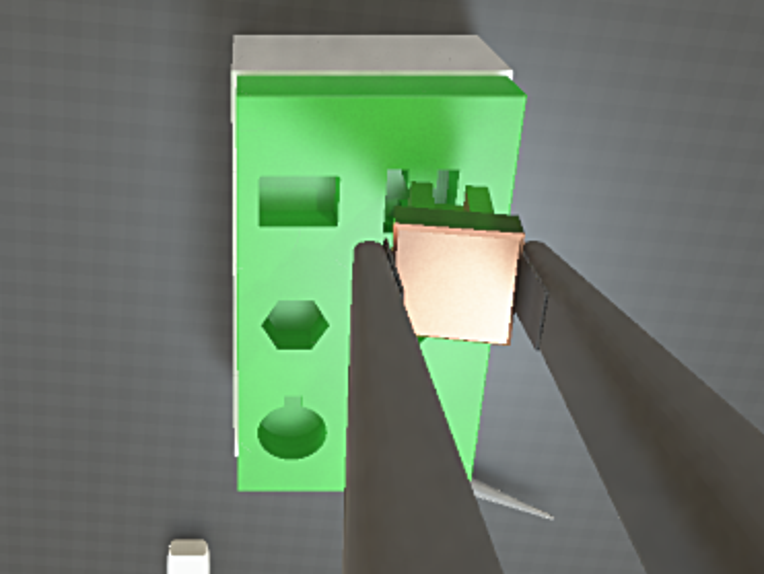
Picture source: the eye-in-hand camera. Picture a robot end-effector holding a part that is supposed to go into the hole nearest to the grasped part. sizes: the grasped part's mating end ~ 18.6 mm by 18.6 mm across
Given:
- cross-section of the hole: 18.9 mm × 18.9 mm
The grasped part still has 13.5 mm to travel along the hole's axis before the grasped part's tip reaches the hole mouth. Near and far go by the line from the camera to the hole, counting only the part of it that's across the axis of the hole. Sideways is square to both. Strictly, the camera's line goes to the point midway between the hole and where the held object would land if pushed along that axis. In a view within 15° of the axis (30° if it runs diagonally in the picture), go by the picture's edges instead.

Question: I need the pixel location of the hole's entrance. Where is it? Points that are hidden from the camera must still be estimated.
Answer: (420, 202)
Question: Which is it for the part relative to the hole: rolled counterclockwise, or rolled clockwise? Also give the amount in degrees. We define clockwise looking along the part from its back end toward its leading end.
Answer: 0°
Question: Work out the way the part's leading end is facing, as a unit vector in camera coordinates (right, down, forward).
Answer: [0.19, -0.32, 0.93]
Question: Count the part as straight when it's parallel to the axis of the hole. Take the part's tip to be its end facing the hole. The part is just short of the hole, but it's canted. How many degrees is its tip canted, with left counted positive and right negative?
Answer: -8°
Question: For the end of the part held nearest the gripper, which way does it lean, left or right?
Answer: left
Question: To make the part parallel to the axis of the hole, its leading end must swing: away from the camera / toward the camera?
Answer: toward
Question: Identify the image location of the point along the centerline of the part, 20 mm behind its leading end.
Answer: (449, 253)
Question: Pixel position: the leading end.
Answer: (445, 218)
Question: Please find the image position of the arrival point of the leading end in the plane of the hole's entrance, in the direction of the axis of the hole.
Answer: (434, 194)
